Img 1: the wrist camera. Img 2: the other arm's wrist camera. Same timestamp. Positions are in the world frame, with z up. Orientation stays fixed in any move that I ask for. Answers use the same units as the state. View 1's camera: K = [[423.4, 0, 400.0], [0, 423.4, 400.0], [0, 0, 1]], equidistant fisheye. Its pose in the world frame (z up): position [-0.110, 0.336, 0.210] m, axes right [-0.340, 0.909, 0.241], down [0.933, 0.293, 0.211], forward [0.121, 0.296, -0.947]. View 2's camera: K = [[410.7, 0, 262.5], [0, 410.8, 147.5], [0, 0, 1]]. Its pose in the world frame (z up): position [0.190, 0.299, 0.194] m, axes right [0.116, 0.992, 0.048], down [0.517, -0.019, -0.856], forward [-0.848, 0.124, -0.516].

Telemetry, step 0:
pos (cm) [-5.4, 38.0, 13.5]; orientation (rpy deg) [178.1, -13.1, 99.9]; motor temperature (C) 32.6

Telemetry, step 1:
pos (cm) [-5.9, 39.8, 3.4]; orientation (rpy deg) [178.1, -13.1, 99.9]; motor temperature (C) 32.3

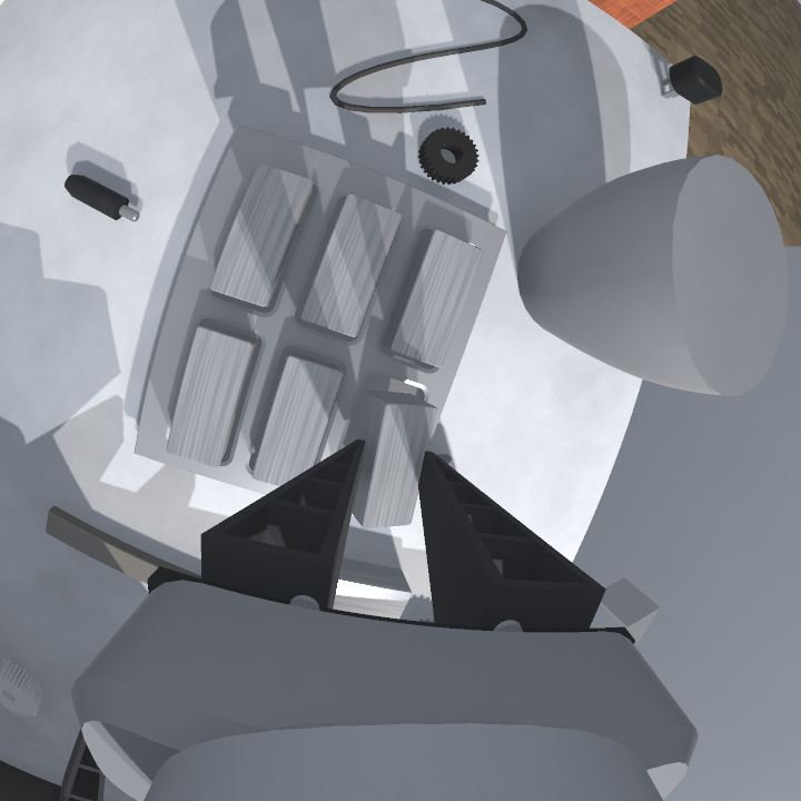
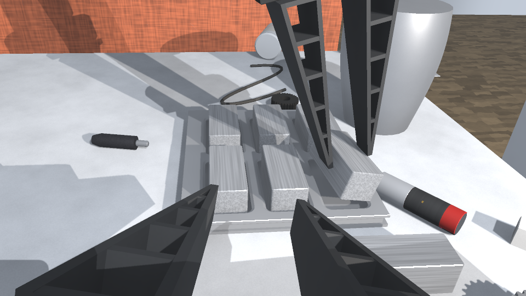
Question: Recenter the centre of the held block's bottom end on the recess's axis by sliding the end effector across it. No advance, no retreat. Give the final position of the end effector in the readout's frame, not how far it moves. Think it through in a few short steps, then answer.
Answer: Now at [-5.9, 39.8, 3.4]
Move by [-0.2, 0.0, 0.0]
x: -5.9 - 0.2 = -6.1
y: 39.8 + 0.0 = 39.8
z: 3.4 + 0.0 = 3.4
Answer: [-6.1, 39.8, 3.4]
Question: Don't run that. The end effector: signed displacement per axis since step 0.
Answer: [-0.5, 1.8, -10.1]
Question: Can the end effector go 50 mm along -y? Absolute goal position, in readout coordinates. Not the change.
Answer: [-5.9, 34.8, 3.4]
